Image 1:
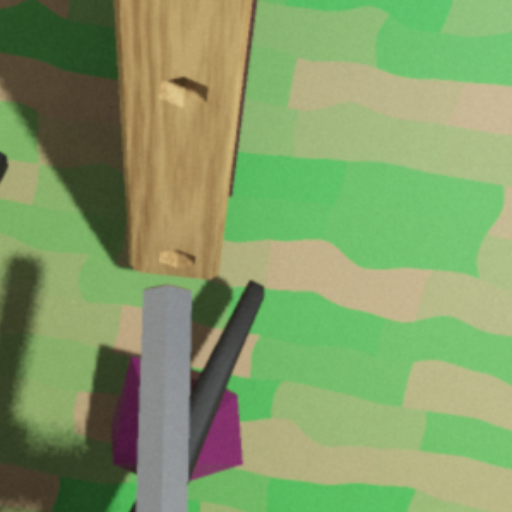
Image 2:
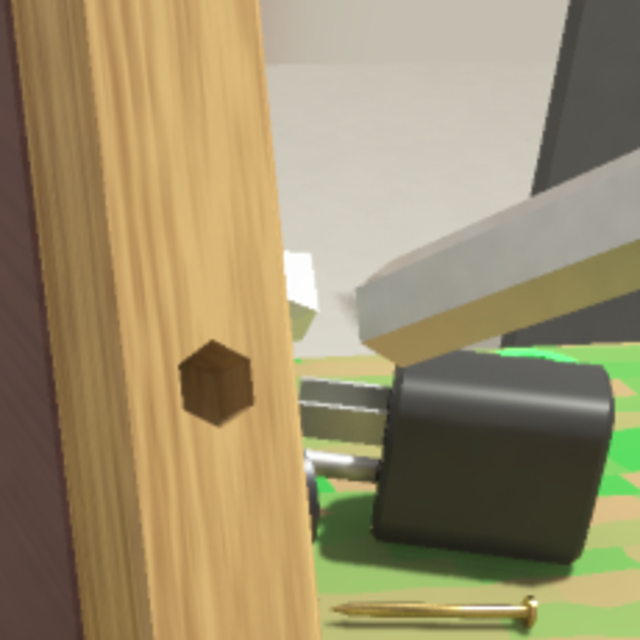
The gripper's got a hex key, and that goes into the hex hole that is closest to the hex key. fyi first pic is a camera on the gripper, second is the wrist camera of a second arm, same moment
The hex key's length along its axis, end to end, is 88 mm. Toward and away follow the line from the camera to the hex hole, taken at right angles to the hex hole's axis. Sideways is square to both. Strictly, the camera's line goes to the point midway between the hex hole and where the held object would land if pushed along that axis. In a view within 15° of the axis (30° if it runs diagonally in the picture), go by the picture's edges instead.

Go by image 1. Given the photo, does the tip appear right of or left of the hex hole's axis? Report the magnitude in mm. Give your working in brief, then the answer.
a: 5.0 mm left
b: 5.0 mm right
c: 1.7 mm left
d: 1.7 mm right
Tip at (167, 293), hex hole at (183, 92)
Gap along the axis ≈ 33.6 mm
Pushed straight in, it lands at (193, 95)
Its miss has a component of 10.7 px right
Scale that way ≈ 6.41 px/mm
Offset = 10.7 / 6.41 = 1.7 mm
=> d

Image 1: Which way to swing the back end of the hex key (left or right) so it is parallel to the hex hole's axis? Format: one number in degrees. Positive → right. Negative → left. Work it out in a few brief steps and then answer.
Tip at (167, 293)
30 mm back along its center line: (162, 490)
If it were straight, that would be at (141, 488)
The difference has a component of 20.9 px right
At about 7.11 px/mm, that's 20.9 / 7.11 = 2.9 mm
Its back end leans asin(2.9 / 30) = 6° that way, so its tip points left
=> -6
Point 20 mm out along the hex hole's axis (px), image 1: (167, 207)
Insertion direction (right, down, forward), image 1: [0.14, -0.95, 0.28]
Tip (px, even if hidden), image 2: (393, 315)
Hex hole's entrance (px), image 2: (216, 384)
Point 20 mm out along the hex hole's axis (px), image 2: (300, 344)
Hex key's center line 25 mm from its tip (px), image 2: (614, 229)
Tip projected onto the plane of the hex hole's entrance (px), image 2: (232, 389)
